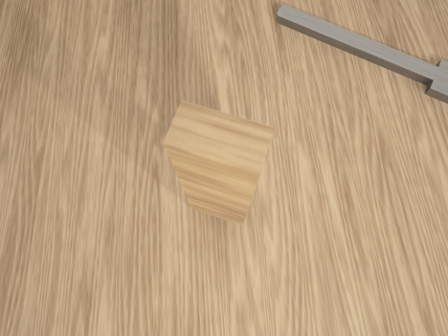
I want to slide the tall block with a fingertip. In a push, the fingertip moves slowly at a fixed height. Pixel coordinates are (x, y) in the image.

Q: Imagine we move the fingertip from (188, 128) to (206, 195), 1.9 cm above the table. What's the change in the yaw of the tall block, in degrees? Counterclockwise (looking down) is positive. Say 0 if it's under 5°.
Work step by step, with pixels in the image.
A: In the image, it goes mostly down.
The center of mass is at (220, 179). Projected to the push's height, it's at (220, 197).
The push's line passes left of the center of mass.
Pushing down, left of the center of mass, turns it counterclockwise.
Answer: 28
